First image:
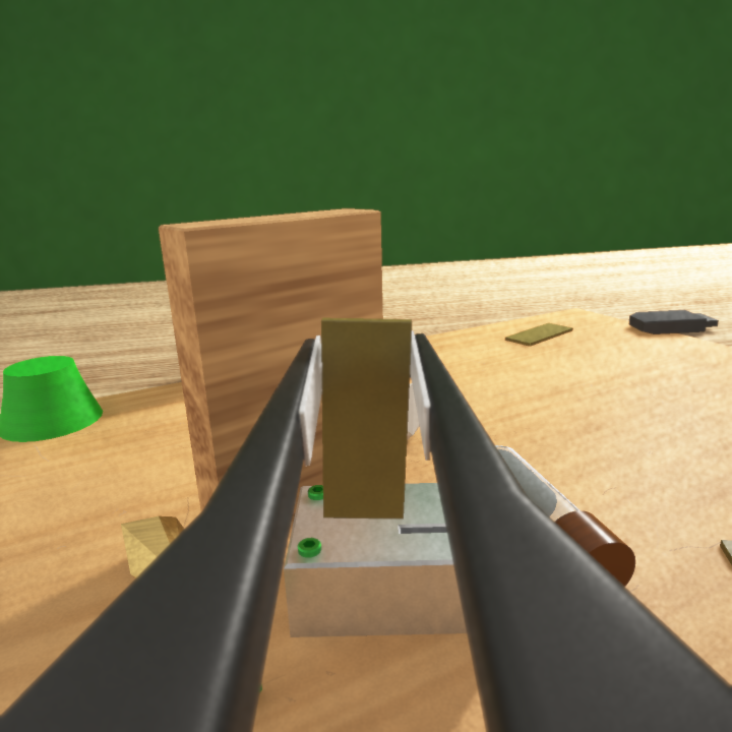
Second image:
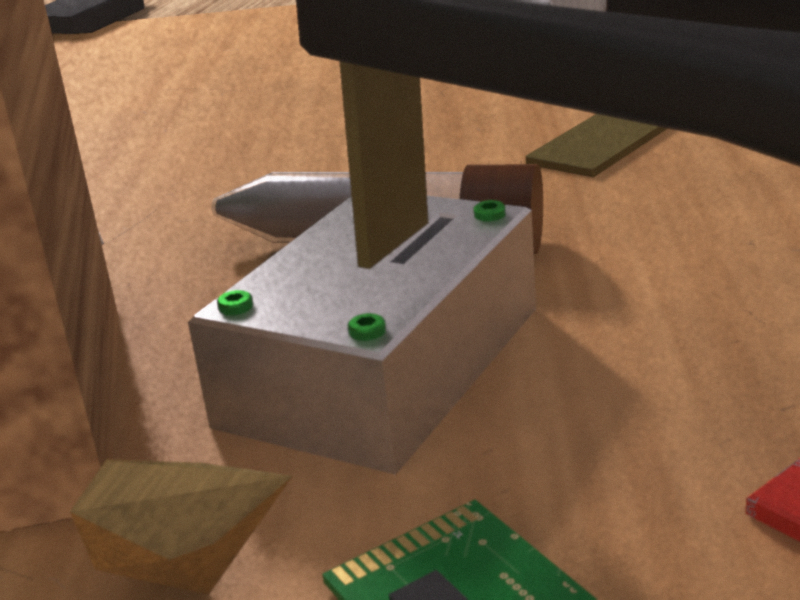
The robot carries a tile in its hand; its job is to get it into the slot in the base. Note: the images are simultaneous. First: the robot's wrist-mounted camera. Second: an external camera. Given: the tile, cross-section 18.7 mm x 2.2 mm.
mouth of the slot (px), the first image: [439, 528]
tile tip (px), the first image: [363, 516]
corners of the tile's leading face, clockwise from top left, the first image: [324, 513], [403, 514], [403, 519], [323, 518]
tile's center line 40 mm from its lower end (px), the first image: [366, 355]
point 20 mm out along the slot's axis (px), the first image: [440, 456]
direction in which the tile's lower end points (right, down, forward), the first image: [-0.01, 0.94, 0.34]
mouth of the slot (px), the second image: [421, 237]
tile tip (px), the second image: [394, 245]
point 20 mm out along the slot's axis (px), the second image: [411, 126]
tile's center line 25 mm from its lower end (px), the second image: [382, 86]
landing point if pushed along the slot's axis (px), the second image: [399, 290]
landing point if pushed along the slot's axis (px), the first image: [364, 544]
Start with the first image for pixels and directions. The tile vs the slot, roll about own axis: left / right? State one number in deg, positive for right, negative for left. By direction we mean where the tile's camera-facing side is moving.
0
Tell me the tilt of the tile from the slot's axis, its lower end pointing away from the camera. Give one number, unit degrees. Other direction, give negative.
0
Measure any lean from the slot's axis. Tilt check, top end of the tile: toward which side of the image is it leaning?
Right
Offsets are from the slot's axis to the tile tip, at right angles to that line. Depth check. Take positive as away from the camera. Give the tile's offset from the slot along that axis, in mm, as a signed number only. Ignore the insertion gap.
-6.6
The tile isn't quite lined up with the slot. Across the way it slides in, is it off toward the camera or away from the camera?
toward
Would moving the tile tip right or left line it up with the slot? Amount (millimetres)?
right, 18.2 mm
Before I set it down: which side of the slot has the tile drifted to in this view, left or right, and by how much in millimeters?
Left, 18.2 millimeters
